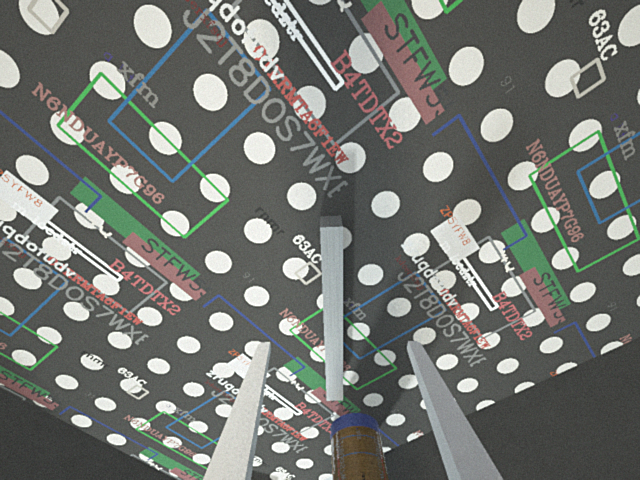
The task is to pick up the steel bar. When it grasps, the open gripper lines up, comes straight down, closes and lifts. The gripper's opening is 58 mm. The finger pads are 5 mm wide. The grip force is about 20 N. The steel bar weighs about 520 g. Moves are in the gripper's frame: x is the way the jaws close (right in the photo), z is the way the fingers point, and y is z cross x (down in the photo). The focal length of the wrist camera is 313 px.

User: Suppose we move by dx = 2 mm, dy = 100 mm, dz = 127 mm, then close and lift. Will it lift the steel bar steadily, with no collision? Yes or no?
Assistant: Yes

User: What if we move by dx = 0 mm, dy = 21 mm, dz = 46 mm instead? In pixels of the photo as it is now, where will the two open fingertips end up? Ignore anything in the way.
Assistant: (282, 313) and (382, 312)

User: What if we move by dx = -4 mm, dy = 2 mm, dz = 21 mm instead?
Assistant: (268, 315) and (388, 314)
